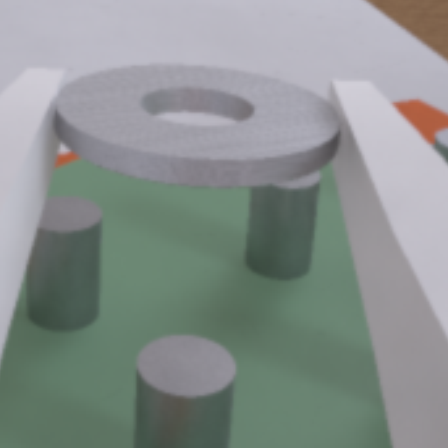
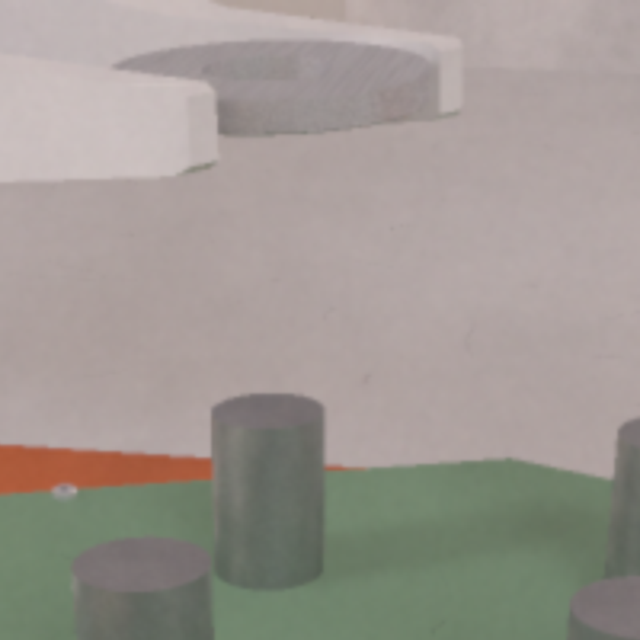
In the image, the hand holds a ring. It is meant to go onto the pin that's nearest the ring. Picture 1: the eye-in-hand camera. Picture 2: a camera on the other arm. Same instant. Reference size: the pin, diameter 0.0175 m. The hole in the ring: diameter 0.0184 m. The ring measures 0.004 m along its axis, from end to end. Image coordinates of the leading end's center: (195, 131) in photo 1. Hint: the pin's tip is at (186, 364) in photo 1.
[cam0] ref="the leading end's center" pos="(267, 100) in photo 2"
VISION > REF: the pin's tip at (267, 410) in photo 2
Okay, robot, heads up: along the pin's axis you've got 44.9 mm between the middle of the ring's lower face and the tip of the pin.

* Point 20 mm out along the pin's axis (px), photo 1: (192, 265)
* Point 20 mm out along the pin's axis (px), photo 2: (265, 279)
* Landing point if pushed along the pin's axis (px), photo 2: (270, 408)
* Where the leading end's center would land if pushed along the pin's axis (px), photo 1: (181, 364)

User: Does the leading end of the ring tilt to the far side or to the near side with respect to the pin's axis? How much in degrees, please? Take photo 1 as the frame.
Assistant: 2.5 degrees to the near side
